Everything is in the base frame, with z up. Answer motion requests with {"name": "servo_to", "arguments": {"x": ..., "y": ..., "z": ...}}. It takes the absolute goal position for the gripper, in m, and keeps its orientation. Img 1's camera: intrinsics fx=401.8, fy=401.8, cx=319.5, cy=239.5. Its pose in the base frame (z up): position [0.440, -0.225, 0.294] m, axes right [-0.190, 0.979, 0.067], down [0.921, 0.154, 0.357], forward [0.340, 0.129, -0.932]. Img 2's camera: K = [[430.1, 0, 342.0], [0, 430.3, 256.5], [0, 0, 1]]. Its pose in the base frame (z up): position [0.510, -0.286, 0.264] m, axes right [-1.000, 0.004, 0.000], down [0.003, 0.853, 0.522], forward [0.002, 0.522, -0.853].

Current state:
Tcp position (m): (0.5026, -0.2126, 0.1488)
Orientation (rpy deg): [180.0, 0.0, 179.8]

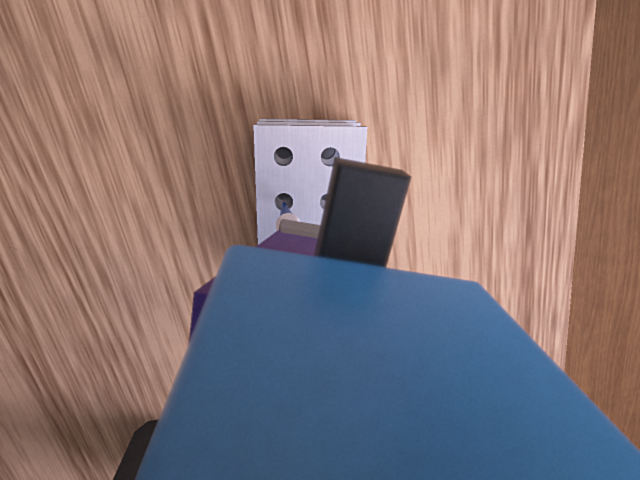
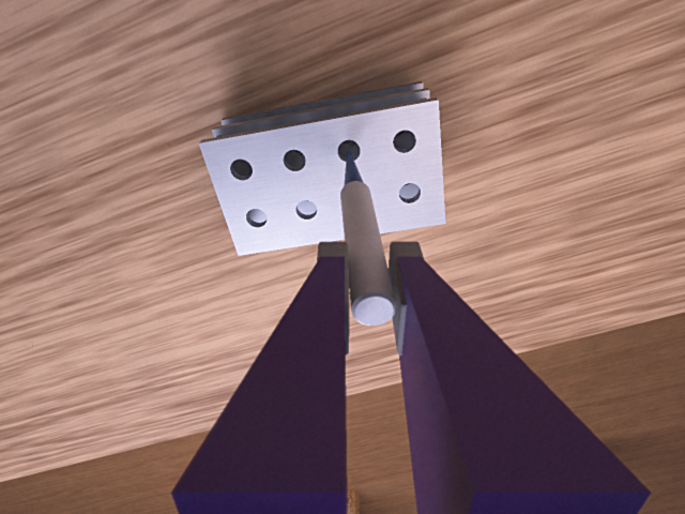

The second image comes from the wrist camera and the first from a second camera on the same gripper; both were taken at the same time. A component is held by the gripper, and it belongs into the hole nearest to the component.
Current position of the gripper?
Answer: (0.5026, -0.2126, 0.1488)
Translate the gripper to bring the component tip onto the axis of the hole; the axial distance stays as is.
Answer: {"name": "servo_to", "arguments": {"x": 0.5025, "y": -0.2125, "z": 0.1488}}
